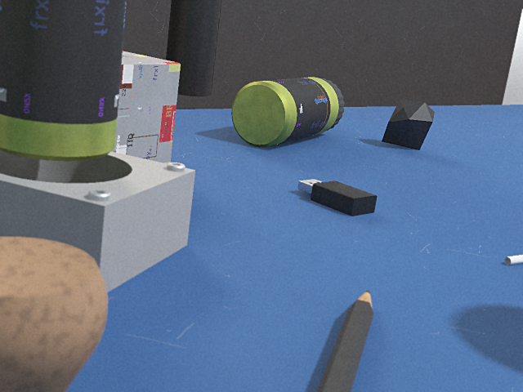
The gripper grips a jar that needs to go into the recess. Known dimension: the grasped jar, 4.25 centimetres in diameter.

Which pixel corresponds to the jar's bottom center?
[52, 147]
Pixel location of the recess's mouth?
[57, 163]
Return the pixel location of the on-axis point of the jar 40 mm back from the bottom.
[59, 31]
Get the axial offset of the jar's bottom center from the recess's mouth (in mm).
5.5 mm
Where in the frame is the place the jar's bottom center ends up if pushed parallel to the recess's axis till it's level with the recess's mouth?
[51, 162]
